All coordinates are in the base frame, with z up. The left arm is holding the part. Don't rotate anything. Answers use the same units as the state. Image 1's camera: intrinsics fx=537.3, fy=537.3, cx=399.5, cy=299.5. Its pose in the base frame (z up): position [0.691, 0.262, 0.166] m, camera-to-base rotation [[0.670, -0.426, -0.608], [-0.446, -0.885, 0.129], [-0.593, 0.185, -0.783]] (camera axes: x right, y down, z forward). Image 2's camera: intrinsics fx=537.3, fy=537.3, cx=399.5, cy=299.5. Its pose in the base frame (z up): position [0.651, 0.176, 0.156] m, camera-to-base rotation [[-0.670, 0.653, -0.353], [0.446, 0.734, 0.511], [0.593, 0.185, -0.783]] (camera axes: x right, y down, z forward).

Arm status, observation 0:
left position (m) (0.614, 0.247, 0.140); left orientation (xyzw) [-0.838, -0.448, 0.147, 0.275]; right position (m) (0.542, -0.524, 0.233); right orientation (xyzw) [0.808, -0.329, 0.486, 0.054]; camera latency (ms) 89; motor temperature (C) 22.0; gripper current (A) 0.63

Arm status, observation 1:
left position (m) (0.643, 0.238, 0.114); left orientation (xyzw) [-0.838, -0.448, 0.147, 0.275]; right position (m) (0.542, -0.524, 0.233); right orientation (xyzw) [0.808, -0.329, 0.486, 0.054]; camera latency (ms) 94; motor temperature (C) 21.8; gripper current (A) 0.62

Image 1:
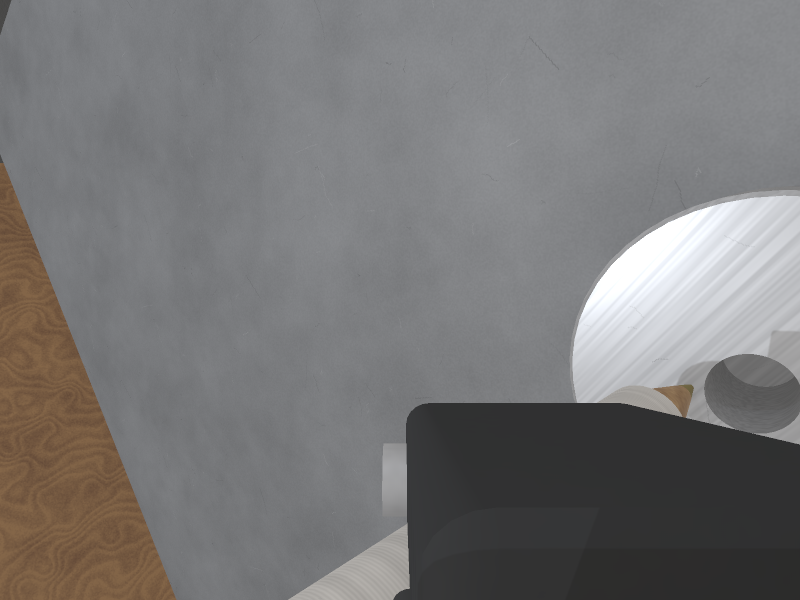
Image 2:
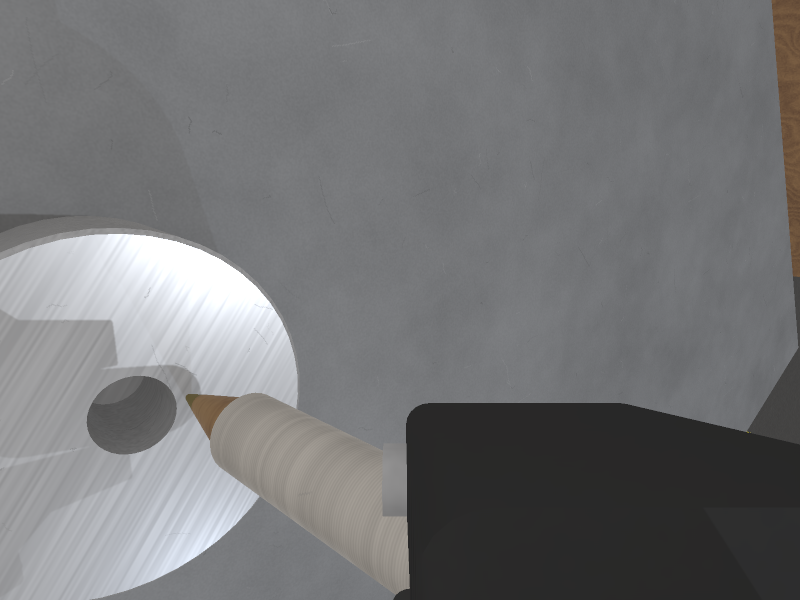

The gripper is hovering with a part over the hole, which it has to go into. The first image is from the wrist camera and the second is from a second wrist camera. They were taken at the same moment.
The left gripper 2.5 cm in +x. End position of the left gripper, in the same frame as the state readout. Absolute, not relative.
(0.668, 0.238, 0.114)

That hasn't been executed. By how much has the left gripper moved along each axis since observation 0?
(0.029, -0.009, -0.026)

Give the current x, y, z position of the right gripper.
(0.542, -0.524, 0.233)

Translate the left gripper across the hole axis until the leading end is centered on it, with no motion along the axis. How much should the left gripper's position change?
(0.010, -0.005, 0.000)
